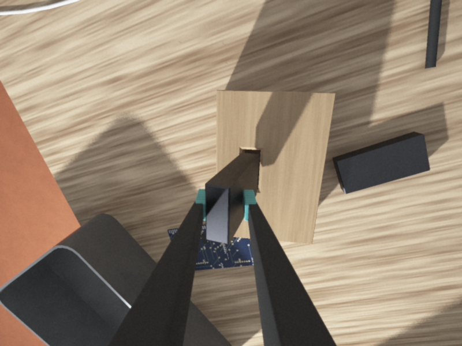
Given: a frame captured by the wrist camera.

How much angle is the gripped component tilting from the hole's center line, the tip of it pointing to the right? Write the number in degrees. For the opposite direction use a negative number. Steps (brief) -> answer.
Tip at (249, 173)
50 mm back along its center line: (226, 203)
If it were straight, that would be at (244, 205)
The difference has a component of 17.8 px to the left
At about 1.95 px/mm, that's 17.8 / 1.95 = 9.1 mm
Its tail end leans asin(9.1 / 50) = 10° that way, so its tip points to the right
Answer: +10

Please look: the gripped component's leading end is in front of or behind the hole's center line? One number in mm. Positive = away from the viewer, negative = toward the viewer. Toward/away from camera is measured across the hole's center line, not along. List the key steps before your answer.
Tip at (249, 173), hole at (250, 170)
Gap along the axis ≈ 8.8 mm
Pushed straight in, it lands at (250, 169)
Its miss has a component of 0.6 px toward the viewer
Scale that way ≈ 1.28 px/mm
Offset = 0.6 / 1.28 = 0.5 mm
Answer: -0.5
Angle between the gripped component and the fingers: 19°
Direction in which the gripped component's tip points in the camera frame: [0.31, -0.30, 0.90]
